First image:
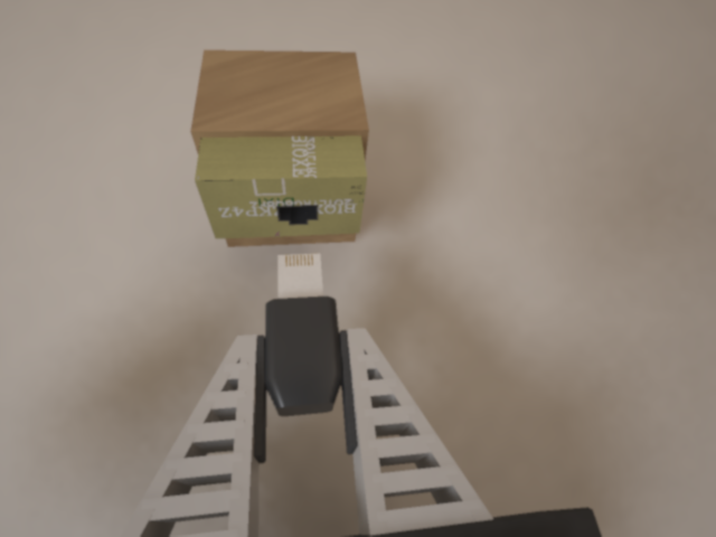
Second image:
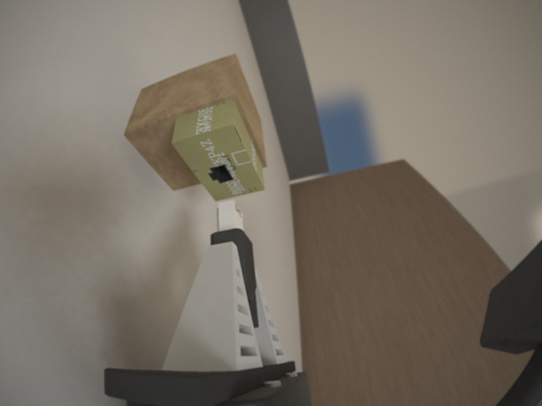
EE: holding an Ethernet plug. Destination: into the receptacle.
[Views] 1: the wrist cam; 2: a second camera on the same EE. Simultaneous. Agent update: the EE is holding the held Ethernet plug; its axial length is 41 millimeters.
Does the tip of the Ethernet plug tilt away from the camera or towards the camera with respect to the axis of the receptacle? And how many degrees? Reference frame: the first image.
0°
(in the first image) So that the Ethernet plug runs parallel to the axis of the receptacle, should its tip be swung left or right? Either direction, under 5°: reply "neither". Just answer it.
neither
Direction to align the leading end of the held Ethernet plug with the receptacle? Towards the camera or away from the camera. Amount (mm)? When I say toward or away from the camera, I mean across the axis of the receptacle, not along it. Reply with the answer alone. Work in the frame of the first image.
away, 4.0 mm
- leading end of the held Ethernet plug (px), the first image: [299, 260]
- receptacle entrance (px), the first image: [297, 213]
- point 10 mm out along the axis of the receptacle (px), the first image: [298, 239]
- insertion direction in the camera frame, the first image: [-0.10, -0.84, 0.54]
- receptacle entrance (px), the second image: [222, 174]
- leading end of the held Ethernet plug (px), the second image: [230, 207]
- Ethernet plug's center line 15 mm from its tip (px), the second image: [232, 238]
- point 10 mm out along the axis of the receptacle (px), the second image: [222, 191]
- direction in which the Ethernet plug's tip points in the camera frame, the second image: [-0.11, -0.84, 0.53]
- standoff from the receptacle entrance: 20.0 mm
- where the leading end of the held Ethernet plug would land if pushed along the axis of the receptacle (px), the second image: [229, 172]
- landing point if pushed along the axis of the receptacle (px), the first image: [297, 205]
